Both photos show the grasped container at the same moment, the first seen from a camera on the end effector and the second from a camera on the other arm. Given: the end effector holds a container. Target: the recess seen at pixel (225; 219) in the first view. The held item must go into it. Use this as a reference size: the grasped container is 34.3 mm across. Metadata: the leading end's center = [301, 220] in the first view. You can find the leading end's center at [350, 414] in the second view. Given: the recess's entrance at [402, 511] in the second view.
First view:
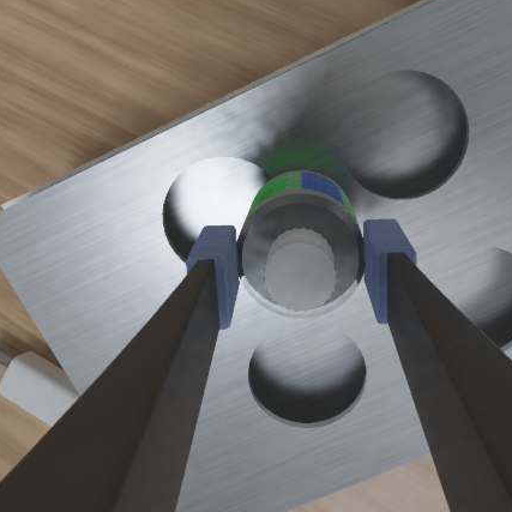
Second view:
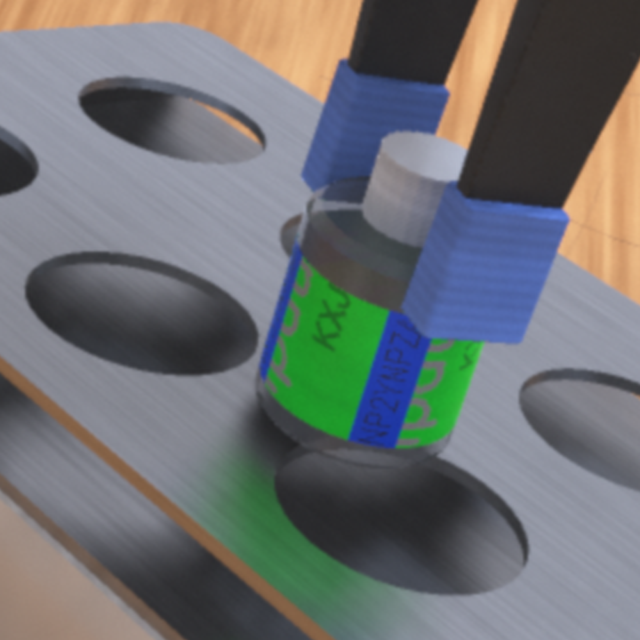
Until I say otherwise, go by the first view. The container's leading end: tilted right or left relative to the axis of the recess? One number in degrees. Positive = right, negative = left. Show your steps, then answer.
Leading end at [301, 220]
30 mm back along its center line: [300, 250]
If it were straight, that would be at [303, 253]
The difference has a component of 3.6 px left
At about 3.66 px/mm, that's 3.6 / 3.66 = 1.0 mm
Its tail end leans asin(1.0 / 30) = 2° that way, so its leading end points right
=> 2
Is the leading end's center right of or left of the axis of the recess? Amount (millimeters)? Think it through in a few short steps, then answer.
Leading end at [301, 220], recess at [225, 219]
Gap along the axis ≈ 1.7 mm
Pushed straight in, it lands at [300, 218]
Its miss has a component of 74.5 px right
Scale that way ≈ 3.01 px/mm
Offset = 74.5 / 3.01 = 24.8 mm
=> Right, 24.8 mm
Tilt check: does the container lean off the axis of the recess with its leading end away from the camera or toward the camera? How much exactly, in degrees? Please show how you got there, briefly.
If it were straight, the container would be seen about 17° from end-on
It's seen about 16° from end-on
Its tail end leans 17 - 16 = 1° toward the camera, so its leading end points away from the camera
=> Away, 1 degree
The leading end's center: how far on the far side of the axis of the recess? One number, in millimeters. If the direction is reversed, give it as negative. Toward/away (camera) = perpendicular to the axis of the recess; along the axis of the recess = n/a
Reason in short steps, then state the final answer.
The first view: leading end at [301, 220], recess at [225, 219]
The second view: leading end at [350, 414], recess at [402, 511]
Let g be the gap along the axis, d the offset away from the first view's camera, and s the offset to the right in the first view
s ≈ 24.8 mm
In the first view it looks -8.5 mm out along the axis: 0.32 g + 0.92 d - 0.21 s = -8.5
In the second view it looks 12.2 mm out along the axis: 0.86 g + 0.2 d + 0.47 s = 12.2
Solving: g = 1.6 mm, d = -4.1 mm
=> -4.1
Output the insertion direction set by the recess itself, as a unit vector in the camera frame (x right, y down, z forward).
[0.01, -0.20, 0.98]
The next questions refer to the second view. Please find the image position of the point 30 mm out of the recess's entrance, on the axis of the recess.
[459, 350]
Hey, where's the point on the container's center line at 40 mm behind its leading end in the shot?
[417, 208]
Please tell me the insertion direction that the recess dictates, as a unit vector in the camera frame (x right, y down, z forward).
[-0.29, 0.88, 0.37]
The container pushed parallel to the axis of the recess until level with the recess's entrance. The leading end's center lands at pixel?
[347, 423]
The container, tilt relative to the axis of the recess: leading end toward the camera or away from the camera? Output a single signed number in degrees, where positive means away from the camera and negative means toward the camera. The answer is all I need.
2
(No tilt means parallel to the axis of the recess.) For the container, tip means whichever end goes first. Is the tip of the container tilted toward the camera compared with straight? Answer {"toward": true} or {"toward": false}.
{"toward": false}
